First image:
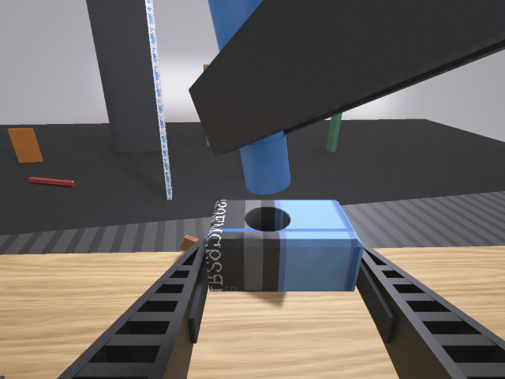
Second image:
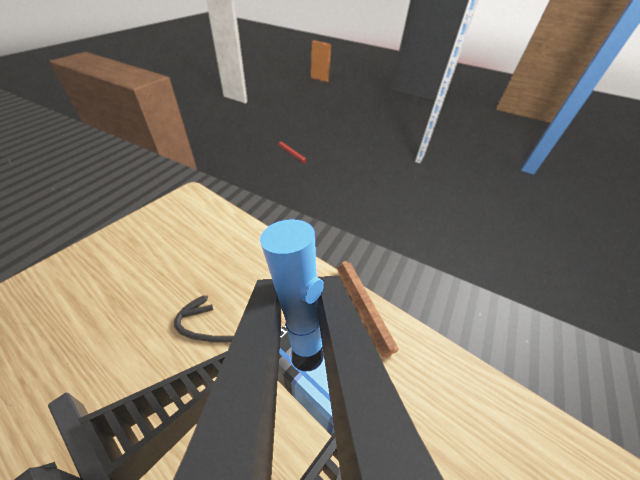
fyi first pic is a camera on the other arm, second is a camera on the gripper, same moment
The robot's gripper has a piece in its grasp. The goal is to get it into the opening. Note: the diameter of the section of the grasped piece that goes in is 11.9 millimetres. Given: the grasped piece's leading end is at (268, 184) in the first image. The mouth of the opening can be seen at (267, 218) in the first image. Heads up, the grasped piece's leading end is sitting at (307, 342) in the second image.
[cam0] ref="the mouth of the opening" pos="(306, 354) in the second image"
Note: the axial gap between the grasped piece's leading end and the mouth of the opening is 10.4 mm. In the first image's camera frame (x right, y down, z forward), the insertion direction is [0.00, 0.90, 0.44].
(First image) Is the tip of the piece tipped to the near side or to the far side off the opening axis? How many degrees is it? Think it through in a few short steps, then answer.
If it were straight, the piece would be seen about 65° from end-on
It's seen about 66° from end-on
Its rear end leans 66 - 65 = 1° to the far side, so its tip points to the near side
Answer: near side, 1 degree

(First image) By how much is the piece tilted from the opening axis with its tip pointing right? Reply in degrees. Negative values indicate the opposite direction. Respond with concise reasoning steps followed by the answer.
Tip at (268, 184)
30 mm back along its center line: (250, 63)
If it were straight, that would be at (272, 61)
The difference has a component of 21.5 px left
At about 4.5 px/mm, that's 21.5 / 4.5 = 4.8 mm
Its rear end leans asin(4.8 / 30) = 9° that way, so its tip points right
Answer: 9

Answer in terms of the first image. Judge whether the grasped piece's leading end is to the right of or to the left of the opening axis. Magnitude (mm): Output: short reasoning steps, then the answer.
Tip at (268, 184), opening at (267, 218)
Gap along the axis ≈ 10.4 mm
Pushed straight in, it lands at (267, 218)
Its miss has a component of 0.0 px right
Scale that way ≈ 3.53 px/mm
Offset = 0.0 / 3.53 = 0.0 mm
Answer: 0.0 mm

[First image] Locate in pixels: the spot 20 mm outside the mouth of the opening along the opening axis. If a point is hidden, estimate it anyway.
(269, 150)

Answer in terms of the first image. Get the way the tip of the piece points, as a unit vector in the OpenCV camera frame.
[0.16, 0.90, 0.41]

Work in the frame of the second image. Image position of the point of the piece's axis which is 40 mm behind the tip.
(291, 260)

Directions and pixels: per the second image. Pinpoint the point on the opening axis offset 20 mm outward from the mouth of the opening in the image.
(306, 329)

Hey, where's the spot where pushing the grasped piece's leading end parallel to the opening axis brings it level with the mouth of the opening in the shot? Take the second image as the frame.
(307, 354)
